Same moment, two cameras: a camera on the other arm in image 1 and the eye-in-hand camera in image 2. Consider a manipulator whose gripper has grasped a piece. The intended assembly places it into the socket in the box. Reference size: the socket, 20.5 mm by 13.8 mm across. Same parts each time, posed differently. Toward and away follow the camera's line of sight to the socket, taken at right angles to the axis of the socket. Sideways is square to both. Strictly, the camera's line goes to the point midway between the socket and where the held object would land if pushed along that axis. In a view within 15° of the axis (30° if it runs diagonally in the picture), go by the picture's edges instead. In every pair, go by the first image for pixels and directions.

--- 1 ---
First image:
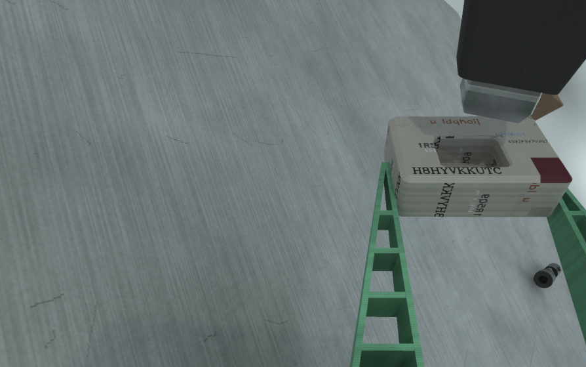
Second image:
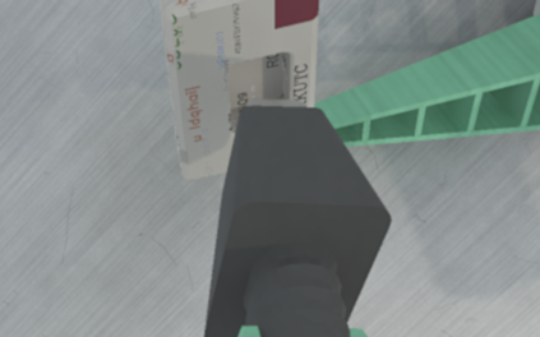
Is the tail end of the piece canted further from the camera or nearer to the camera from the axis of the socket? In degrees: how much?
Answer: Further, 7°

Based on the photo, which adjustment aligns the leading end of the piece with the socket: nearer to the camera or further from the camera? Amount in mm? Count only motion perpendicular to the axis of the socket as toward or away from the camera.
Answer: Nearer, 1.6 mm
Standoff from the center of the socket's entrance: 14.0 mm

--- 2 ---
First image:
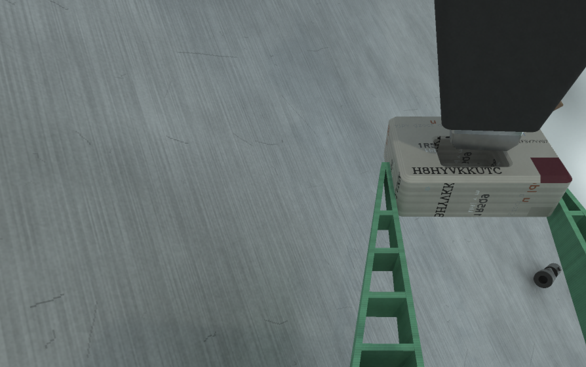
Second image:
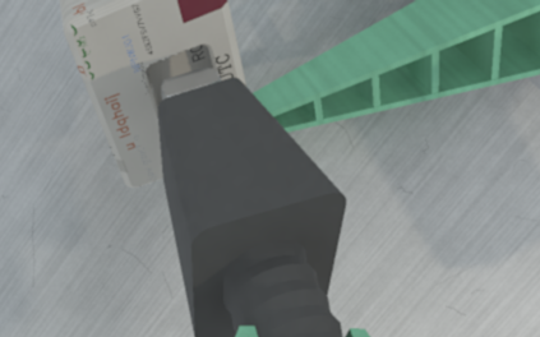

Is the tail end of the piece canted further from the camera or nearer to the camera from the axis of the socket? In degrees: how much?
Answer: Nearer, 8°

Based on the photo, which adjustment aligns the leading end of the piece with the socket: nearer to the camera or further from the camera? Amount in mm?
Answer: Nearer, 1.2 mm
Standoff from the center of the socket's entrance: 4.3 mm

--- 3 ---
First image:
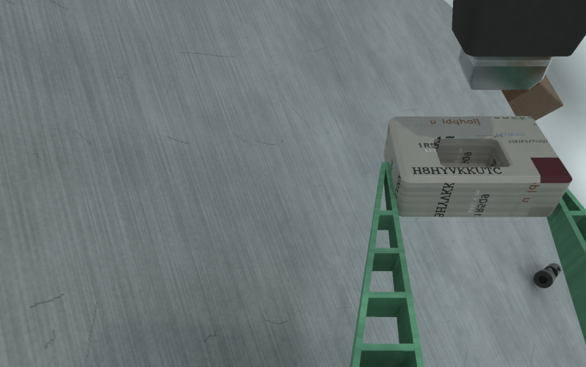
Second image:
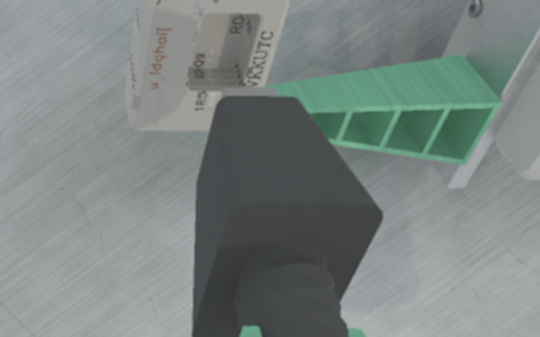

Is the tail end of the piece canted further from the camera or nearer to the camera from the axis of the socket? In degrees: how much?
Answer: 0°

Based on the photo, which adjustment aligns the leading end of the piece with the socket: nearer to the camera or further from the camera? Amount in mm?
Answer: 0.0 mm
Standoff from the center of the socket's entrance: 23.9 mm

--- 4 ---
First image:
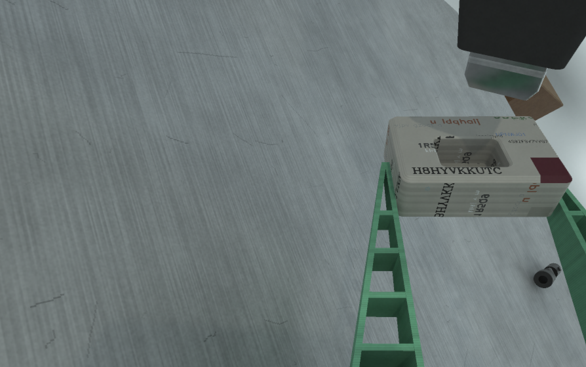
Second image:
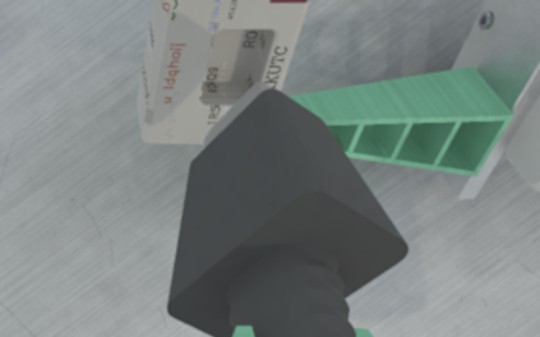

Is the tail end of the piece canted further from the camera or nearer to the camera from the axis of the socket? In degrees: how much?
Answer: Further, 2°

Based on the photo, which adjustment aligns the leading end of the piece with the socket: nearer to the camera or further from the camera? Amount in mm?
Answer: Nearer, 2.1 mm
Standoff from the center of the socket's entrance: 21.5 mm

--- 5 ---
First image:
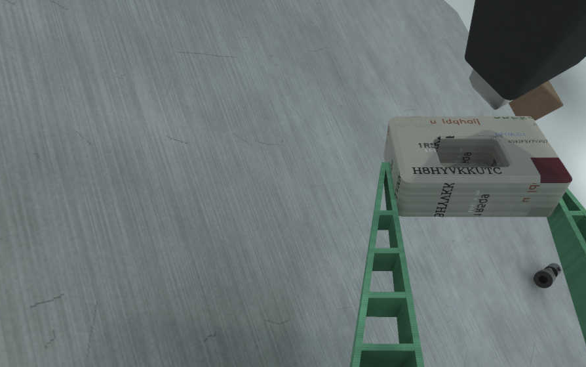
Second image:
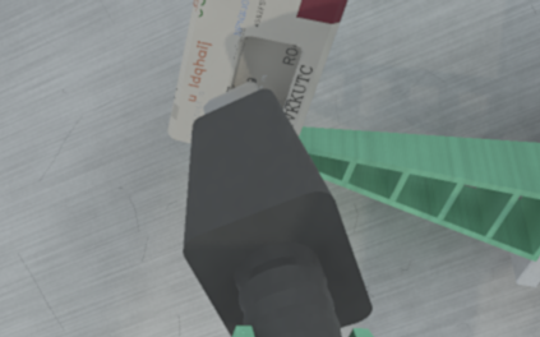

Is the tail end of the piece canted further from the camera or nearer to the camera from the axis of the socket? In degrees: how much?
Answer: Nearer, 19°

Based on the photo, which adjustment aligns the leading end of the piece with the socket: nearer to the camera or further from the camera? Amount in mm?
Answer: Nearer, 3.1 mm
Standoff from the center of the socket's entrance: 21.2 mm
